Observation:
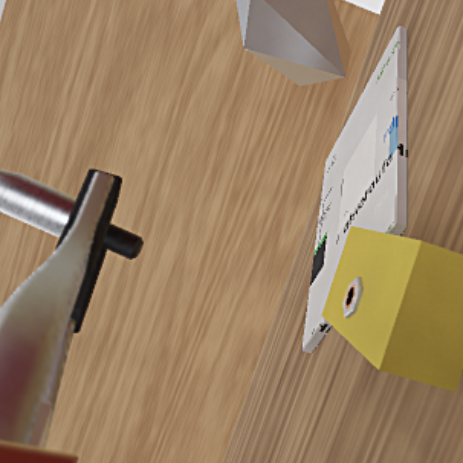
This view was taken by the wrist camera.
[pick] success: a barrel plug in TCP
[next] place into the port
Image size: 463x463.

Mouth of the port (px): [350, 296]
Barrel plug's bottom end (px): [139, 249]
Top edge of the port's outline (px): [353, 286]
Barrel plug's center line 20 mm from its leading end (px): [54, 211]
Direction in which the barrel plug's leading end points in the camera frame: [0.91, 0.41, 0.06]
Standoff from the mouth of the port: 59 mm
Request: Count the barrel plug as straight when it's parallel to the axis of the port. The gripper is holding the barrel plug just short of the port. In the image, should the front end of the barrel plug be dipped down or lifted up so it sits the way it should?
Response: up
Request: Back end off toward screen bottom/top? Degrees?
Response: Toward screen top, 7°
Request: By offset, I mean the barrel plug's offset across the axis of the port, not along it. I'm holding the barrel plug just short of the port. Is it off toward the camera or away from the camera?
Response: It's off toward the camera.
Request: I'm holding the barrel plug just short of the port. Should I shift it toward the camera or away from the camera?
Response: I should shift it away from the camera.
